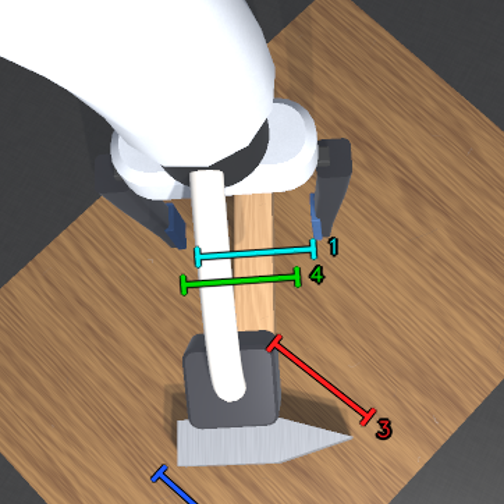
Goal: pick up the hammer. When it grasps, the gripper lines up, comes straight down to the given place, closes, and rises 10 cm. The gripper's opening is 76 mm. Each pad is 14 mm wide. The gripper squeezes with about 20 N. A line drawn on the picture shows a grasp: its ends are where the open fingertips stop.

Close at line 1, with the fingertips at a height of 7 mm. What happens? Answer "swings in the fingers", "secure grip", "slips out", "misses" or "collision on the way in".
swings in the fingers
